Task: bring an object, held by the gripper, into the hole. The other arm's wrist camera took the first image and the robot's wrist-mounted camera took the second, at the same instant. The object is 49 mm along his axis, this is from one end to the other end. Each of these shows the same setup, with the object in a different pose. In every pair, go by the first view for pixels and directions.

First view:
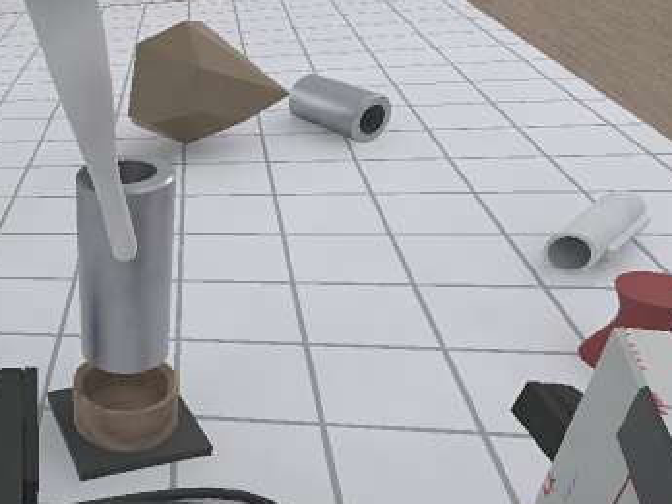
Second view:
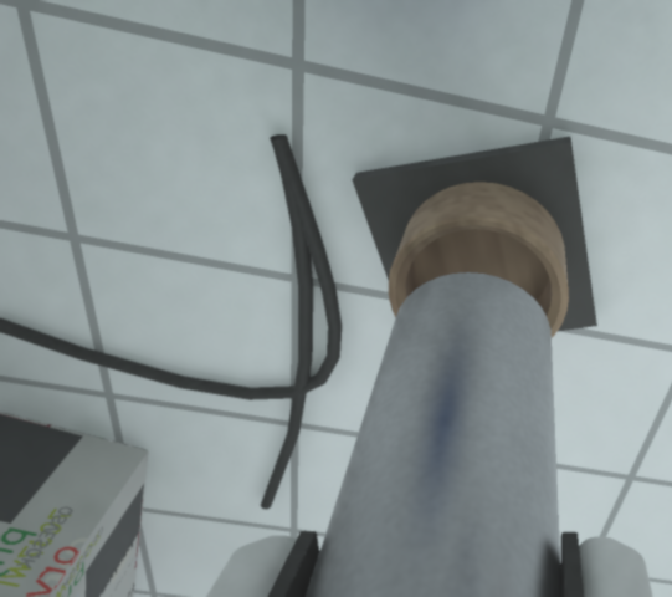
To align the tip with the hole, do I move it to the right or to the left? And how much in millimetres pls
0 mm
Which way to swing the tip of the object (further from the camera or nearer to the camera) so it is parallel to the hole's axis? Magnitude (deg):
0°

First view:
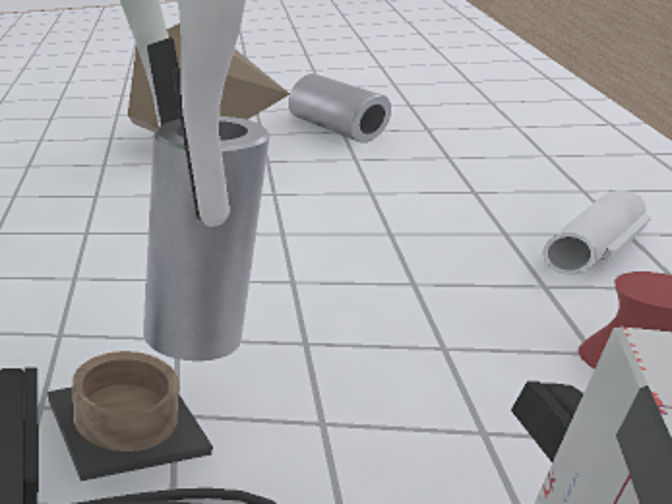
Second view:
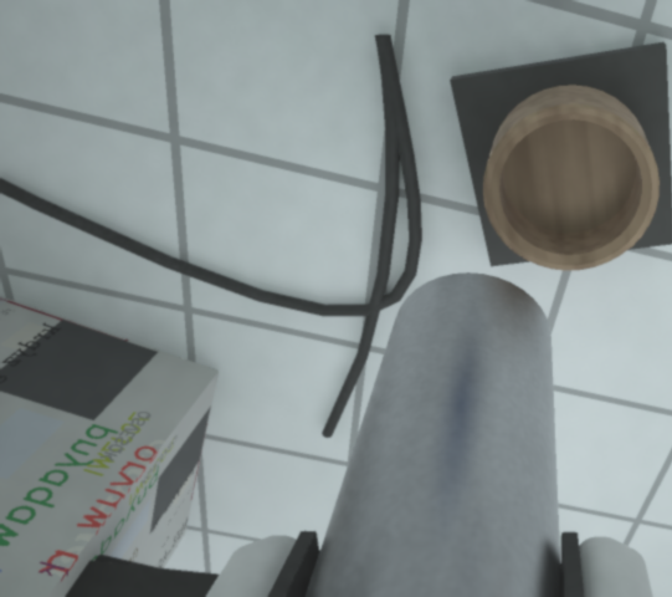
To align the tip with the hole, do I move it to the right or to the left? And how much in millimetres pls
16 mm left
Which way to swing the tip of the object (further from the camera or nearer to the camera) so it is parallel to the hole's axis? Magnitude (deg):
2° further

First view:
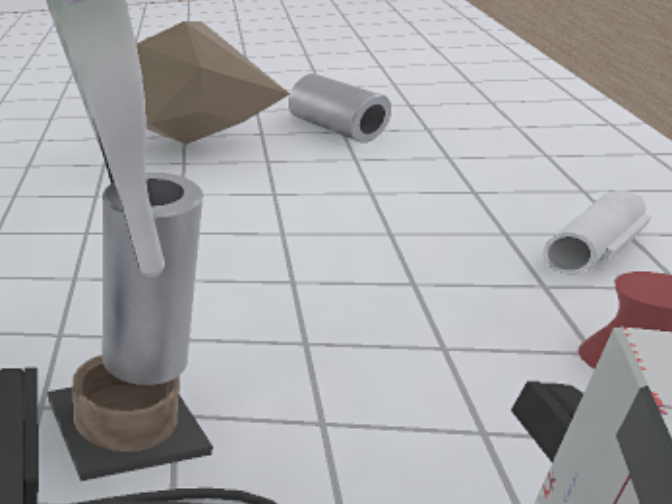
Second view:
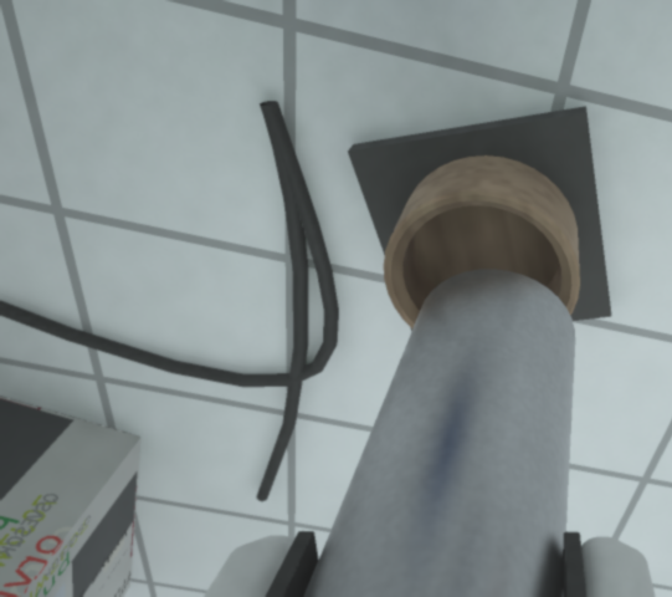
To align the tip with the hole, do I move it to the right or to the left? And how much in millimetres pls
5 mm left
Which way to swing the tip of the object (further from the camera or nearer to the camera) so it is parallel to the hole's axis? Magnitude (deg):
3° nearer

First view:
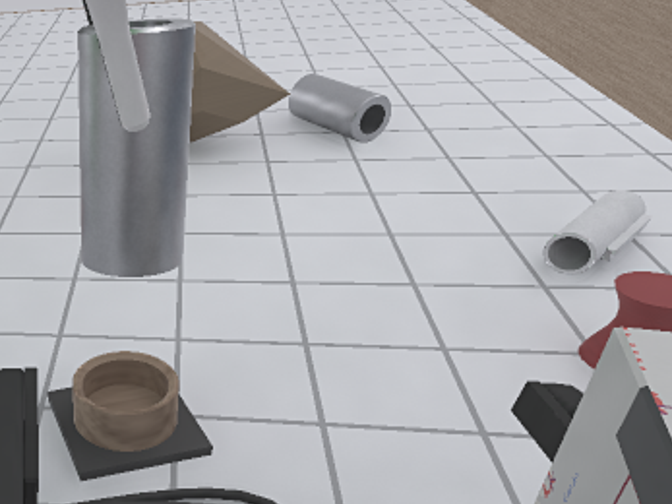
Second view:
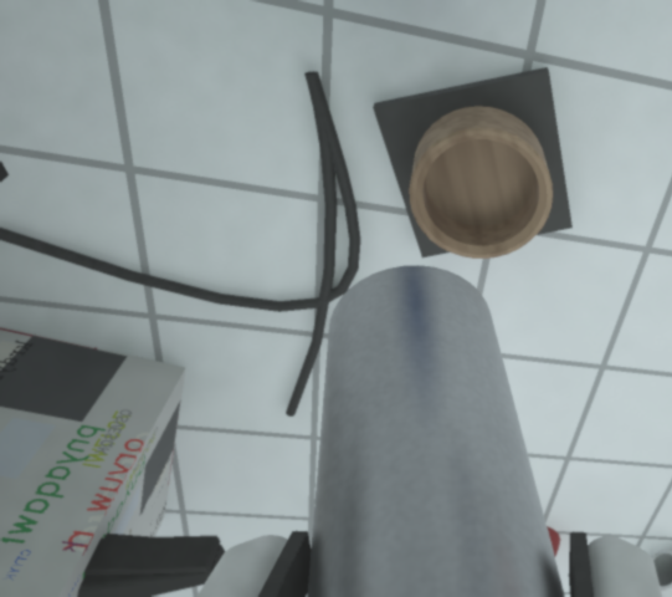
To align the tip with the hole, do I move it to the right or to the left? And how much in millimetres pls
2 mm left
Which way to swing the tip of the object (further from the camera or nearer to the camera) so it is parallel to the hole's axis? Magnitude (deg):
7° further

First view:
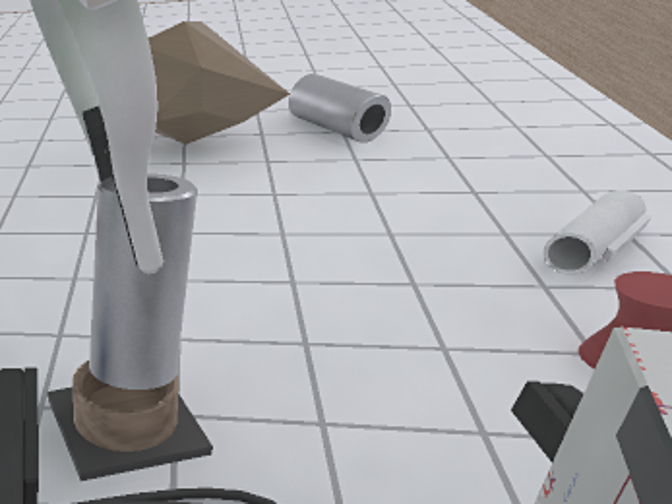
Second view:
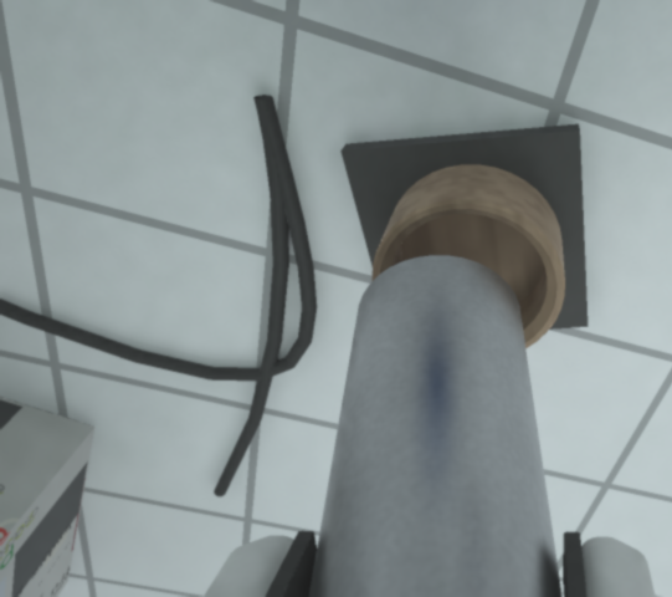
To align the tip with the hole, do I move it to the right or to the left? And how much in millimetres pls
2 mm left
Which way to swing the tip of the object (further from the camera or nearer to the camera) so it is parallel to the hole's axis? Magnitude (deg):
8° further
